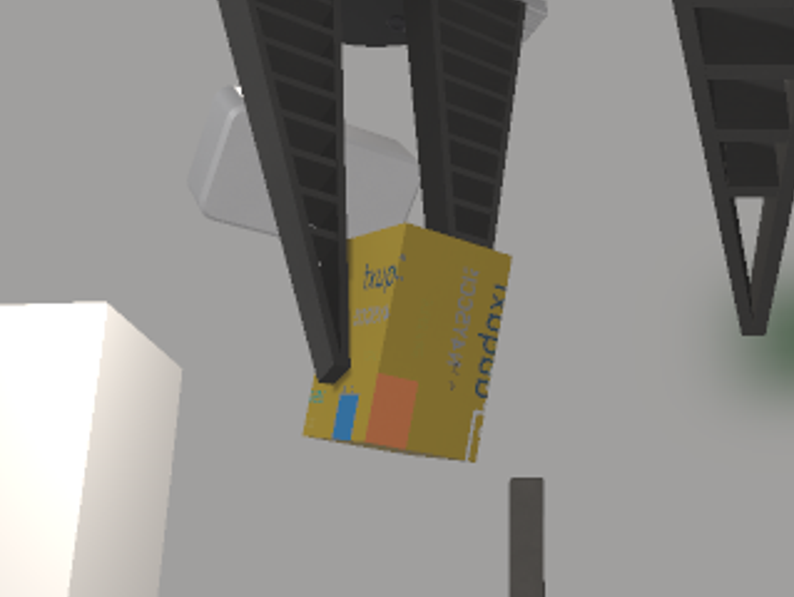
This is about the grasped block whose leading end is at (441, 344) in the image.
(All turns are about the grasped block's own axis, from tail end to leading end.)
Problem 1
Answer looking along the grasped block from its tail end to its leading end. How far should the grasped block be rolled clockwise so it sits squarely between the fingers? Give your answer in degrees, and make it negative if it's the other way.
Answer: 2
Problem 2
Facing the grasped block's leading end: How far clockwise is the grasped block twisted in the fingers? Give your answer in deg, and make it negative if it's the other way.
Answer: 2
